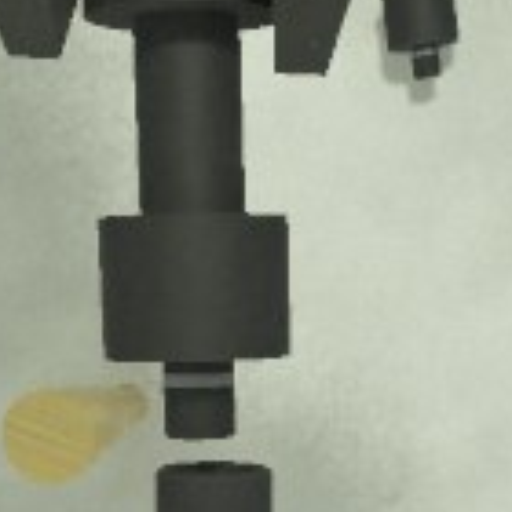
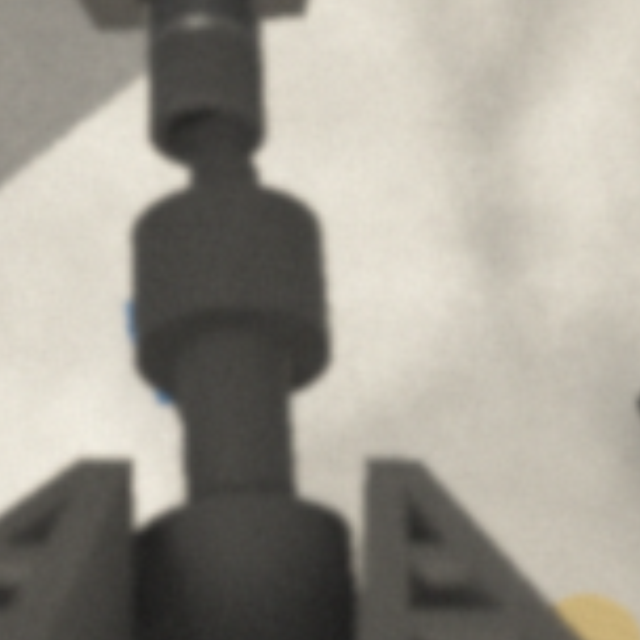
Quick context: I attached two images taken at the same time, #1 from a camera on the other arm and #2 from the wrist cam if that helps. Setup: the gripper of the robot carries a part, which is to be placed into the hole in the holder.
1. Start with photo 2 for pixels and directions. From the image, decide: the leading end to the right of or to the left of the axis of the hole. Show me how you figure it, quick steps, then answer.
Leading end at [223, 170], hole at [207, 138]
Gap along the axis ≈ 2.7 mm
Pushed straight in, it lands at [223, 145]
Its miss has a component of 15.8 px to the right
Scale that way ≈ 11.59 px/mm
Offset = 15.8 / 11.59 = 1.4 mm
=> Right
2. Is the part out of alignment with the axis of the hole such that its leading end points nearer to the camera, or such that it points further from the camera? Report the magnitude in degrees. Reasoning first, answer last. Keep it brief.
Leading end at [223, 170]
30 mm back along its center line: [240, 480]
If it were straight, that would be at [230, 481]
The difference has a component of 0.1 px nearer to the camera
At about 5.65 px/mm, that's 0.1 / 5.65 = 0.0 mm
Its back end leans asin(0.0 / 30) = 0° that way
=> 0°
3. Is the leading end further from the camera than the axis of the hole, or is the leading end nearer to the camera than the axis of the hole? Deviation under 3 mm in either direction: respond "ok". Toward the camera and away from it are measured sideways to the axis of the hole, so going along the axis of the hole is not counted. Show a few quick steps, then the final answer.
Photo 2: leading end at [223, 170], hole at [207, 138]
Photo 1: leading end at [200, 436], hole at [214, 468]
Let g be the gap along the axis, d the offset away from photo 2's camera, and s the offset to the right in photo 2
s ≈ 1.4 mm
In photo 2 it looks 2.7 mm out along the axis: 0.79 g + 0.61 d = 2.7
In photo 1 it looks 2.8 mm out along the axis: 0.99 g + 0.13 d + 0.02 s = 2.8
Solving: g = 2.7 mm, d = 1.0 mm
=> ok
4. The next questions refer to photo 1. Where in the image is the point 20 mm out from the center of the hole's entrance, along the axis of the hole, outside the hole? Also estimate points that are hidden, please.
[211, 236]
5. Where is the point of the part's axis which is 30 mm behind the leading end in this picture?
[188, 82]
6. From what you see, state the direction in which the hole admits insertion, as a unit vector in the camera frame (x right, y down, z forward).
[-0.01, 0.98, 0.21]
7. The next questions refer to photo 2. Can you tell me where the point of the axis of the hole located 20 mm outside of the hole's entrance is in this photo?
[210, 336]
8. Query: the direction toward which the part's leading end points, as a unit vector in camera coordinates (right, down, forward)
[-0.09, -0.90, 0.43]
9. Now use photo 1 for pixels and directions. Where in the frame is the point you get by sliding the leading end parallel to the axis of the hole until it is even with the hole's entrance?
[201, 466]
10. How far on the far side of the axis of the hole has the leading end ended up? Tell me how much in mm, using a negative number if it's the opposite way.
1.3
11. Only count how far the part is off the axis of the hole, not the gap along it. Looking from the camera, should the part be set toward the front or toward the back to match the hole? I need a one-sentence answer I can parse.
It should be set toward the front.
